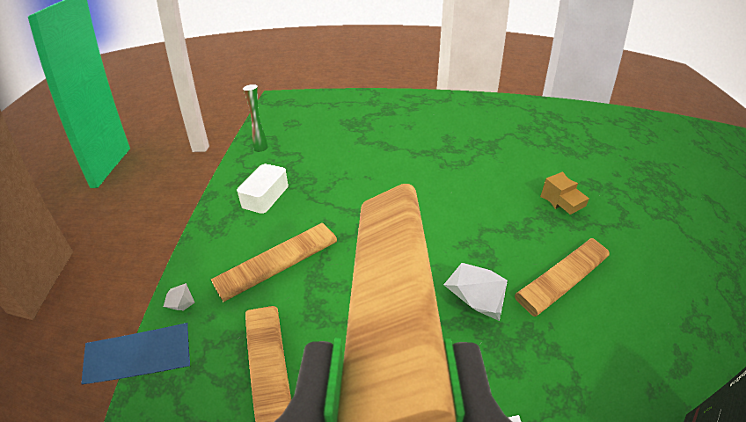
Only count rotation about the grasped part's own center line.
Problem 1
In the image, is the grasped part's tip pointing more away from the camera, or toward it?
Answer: Away
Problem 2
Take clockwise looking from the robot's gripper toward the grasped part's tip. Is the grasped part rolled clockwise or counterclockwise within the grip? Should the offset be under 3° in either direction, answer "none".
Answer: Counterclockwise
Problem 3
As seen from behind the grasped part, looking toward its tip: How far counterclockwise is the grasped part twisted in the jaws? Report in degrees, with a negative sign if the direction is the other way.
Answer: 28
